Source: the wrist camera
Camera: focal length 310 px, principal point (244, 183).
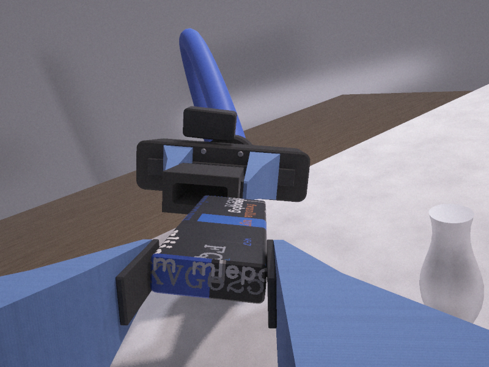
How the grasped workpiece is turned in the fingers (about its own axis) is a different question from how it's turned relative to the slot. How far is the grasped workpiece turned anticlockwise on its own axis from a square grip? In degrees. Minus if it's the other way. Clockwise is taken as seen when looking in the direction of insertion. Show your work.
Across its leading end, its midline runs from (203, 206) to (263, 211)
Square in the fingers, that would run from (203, 208) to (263, 208)
So it's rolled about 6° clockwise
=> -6
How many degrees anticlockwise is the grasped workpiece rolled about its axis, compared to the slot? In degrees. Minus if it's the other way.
-1
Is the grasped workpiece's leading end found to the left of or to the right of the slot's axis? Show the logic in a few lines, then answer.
Leading end at (233, 208), slot at (199, 195)
Gap along the axis ≈ 26.4 mm
Pushed straight in, it lands at (237, 197)
Its miss has a component of 38.0 px to the right
Scale that way ≈ 1.6 px/mm
Offset = 38.0 / 1.6 = 23.8 mm
=> Right
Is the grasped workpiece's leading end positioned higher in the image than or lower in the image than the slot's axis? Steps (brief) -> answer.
Leading end at (233, 208), slot at (199, 195)
Gap along the axis ≈ 26.4 mm
Pushed straight in, it lands at (237, 197)
Its miss has a component of 2.0 px toward the bottom of the picture
Scale that way ≈ 1.58 px/mm
Offset = 2.0 / 1.58 = 1.3 mm
=> Lower
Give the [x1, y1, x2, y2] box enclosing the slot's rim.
[172, 182, 228, 207]
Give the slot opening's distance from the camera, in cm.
19.5 cm
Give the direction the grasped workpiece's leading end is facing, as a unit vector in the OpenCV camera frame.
[0.06, -0.18, 0.98]
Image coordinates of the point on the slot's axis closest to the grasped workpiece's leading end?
(189, 205)
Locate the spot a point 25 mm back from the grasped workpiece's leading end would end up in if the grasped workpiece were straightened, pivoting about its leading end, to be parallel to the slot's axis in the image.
(228, 223)
